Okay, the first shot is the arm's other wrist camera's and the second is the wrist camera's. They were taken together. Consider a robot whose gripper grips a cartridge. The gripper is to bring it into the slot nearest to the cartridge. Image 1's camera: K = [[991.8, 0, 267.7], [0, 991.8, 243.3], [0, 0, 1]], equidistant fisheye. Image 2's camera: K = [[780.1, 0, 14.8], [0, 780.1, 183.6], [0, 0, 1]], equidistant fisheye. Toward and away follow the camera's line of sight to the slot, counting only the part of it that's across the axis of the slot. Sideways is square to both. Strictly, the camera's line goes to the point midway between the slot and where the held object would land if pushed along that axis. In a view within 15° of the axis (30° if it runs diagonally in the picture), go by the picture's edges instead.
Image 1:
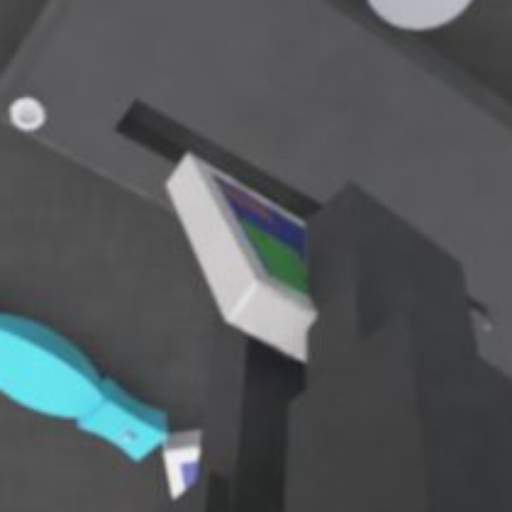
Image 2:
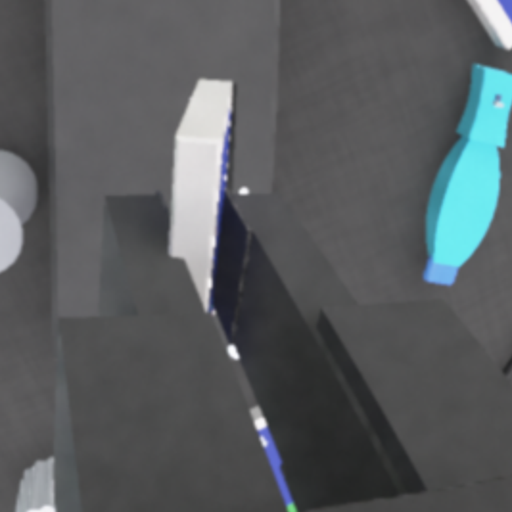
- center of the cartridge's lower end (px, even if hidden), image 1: (294, 237)
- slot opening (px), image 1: (237, 177)
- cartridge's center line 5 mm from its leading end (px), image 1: (302, 248)
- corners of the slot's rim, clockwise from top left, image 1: (135, 98), (351, 221), (328, 247), (113, 130)
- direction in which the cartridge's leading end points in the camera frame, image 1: [-0.25, -0.42, 0.87]
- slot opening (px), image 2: (216, 191)
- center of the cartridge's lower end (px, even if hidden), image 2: (208, 201)
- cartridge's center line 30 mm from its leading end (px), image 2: (196, 256)
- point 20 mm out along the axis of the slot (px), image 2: (228, 219)
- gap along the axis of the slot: 23.8 mm
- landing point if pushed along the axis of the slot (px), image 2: (196, 169)
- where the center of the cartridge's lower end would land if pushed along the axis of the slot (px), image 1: (274, 170)
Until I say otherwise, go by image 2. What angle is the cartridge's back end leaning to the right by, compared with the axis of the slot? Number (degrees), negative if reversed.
-10
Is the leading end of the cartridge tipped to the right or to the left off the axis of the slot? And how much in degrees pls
right, 10°
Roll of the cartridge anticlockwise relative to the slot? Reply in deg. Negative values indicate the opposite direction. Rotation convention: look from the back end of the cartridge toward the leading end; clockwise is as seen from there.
-2
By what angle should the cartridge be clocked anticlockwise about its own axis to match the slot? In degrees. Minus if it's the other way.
2
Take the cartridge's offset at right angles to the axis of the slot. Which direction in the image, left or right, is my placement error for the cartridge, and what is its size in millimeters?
Left, 2.6 mm
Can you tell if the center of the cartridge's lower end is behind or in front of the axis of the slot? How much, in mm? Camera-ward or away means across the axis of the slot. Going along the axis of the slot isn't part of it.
in front, 7.1 mm
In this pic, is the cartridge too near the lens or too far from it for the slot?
Too near
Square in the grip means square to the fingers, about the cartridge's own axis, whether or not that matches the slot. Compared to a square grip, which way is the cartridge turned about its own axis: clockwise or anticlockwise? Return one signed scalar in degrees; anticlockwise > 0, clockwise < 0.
0
